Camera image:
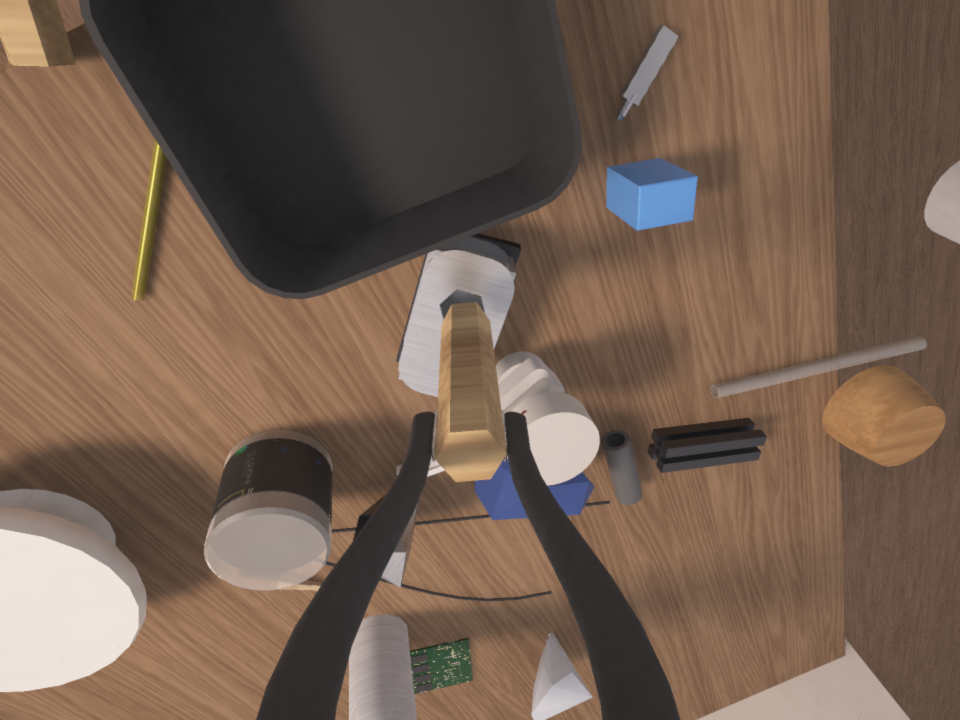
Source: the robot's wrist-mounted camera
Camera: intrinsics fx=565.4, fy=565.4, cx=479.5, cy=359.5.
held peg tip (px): (465, 322)
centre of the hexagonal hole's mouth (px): (462, 311)
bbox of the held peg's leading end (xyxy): [442, 302, 488, 341]
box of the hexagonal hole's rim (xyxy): [440, 290, 485, 331]
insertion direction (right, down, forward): [-0.02, -0.48, 0.88]
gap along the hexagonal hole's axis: 0.021 m
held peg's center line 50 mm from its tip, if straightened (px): (465, 384)
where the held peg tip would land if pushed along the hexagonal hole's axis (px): (465, 302)

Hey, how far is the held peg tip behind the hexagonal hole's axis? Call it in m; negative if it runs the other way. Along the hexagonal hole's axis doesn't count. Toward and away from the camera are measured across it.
-0.004

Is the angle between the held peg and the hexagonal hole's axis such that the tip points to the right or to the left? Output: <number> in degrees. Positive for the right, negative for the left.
-1

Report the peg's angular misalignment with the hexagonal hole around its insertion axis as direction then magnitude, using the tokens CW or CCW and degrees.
CCW 22
